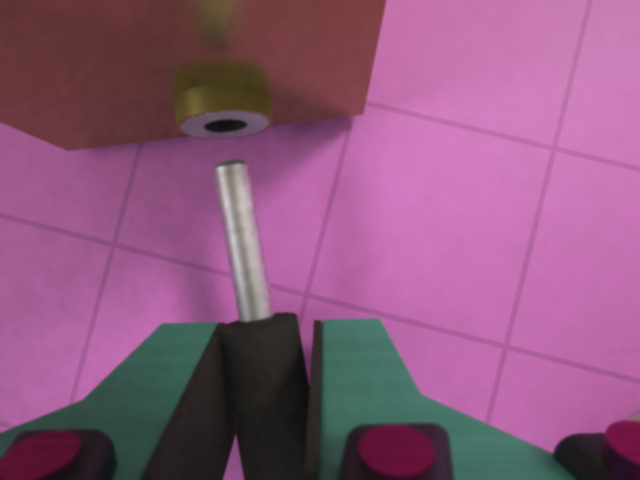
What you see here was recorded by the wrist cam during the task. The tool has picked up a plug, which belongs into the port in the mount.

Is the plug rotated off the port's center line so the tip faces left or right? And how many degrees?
Left, 3.6 degrees
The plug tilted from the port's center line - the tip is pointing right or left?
Left
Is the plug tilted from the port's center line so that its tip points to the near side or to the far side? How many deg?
Near side, 4.5 degrees
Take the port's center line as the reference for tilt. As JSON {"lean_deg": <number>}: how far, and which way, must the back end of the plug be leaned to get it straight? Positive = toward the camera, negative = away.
{"lean_deg": 4.5}
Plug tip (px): [229, 162]
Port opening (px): [225, 125]
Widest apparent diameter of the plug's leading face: 26 px
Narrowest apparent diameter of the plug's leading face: 4 px
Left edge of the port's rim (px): [203, 127]
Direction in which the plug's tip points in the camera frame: [-0.16, -0.99, -0.05]
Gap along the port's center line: 0.0040 m
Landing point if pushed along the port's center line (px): [225, 126]
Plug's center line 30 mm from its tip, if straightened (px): [259, 437]
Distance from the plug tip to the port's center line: 0.0001 m
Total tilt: 5.8 degrees
